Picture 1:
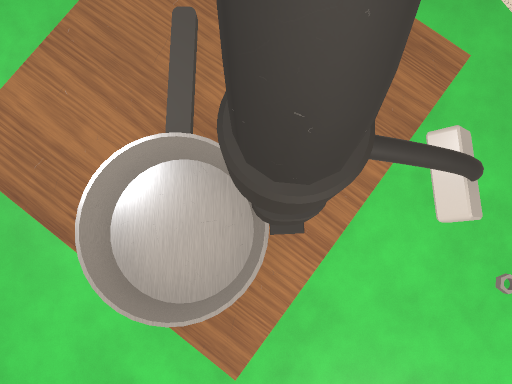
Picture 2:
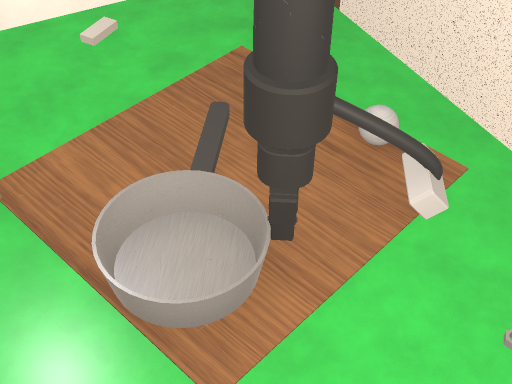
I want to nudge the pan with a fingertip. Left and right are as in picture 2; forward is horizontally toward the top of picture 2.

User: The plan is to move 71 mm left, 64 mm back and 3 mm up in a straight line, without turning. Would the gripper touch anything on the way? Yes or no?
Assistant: Yes
